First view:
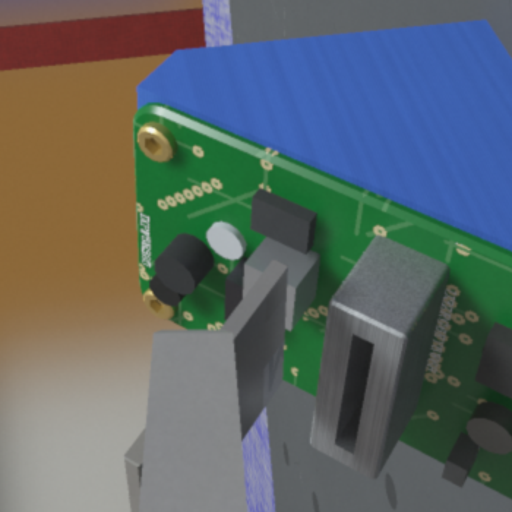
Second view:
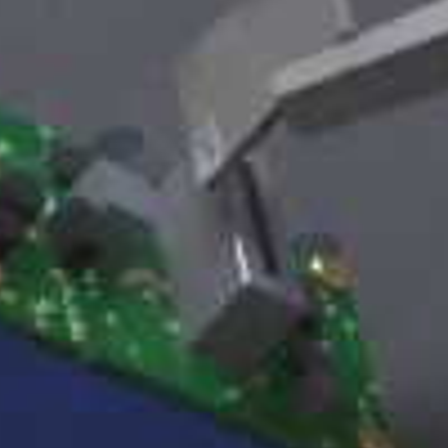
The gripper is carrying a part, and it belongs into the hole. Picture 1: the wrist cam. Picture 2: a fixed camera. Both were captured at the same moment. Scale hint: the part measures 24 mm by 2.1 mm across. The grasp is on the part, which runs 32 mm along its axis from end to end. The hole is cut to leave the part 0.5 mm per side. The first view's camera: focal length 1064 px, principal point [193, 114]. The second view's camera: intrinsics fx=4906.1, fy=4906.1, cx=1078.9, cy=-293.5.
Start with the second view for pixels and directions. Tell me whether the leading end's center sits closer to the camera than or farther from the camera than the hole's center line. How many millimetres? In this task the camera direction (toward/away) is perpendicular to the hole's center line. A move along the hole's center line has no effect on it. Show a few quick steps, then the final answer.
The second view: leading end at [191, 132], hole at [258, 218]
The first view: leading end at [278, 322], hole at [353, 397]
Let g be the gap along the axis, d the offset away from the second view's camera, and s the offset to the right in the second view
s ≈ -14.7 mm
In the second view it looks 2.7 mm out along the axis: 0.9 g + 0.44 d + 0.01 s = 2.7
In the first view it looks -2.6 mm out along the axis: 0.83 g - 0.52 d + 0.2 s = -2.6
Solving: g = 2.0 mm, d = 2.5 mm
Answer: 2.5 mm farther

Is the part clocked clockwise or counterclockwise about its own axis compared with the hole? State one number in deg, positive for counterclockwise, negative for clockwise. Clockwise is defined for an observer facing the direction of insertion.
1

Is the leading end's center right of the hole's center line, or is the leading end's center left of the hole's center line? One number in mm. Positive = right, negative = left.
-14.7

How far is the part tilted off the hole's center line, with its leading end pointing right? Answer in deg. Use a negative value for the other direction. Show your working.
Leading end at [191, 132]
20 mm back along its center line: [282, 34]
If it were straight, that would be at [281, 31]
The difference has a component of 2.4 px right
At about 7.36 px/mm, that's 2.4 / 7.36 = 0.3 mm
Its back end leans asin(0.3 / 20) = 1° that way, so its leading end points left
Answer: -1
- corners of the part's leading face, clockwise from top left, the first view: [273, 258], [288, 265], [283, 380], [269, 373]
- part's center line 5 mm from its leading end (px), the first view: [259, 349]
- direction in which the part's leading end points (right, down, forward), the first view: [0.54, -0.56, 0.62]
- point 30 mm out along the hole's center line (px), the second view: [394, 68]
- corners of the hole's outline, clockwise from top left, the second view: [235, 156], [252, 164], [282, 281], [265, 273]
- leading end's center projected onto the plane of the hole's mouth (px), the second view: [183, 141]
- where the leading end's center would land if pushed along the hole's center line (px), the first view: [285, 313]
